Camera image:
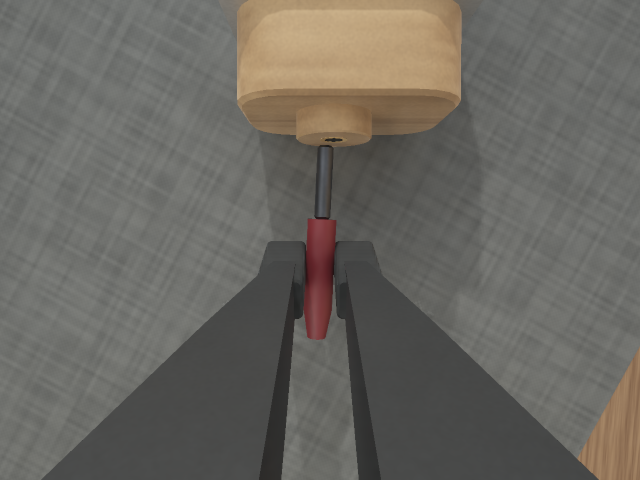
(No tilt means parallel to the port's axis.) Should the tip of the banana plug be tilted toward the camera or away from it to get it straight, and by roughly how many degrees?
Away from the camera, 2°

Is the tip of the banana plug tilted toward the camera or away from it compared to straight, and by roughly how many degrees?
Toward the camera, 2°

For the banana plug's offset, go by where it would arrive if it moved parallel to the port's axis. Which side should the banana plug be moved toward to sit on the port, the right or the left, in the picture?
right

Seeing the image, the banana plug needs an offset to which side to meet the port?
The right

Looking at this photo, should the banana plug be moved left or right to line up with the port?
It should be moved right.

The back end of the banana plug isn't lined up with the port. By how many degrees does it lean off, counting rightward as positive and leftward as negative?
-3°

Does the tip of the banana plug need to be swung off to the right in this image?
No.

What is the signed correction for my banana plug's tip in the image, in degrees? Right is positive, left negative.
-3°
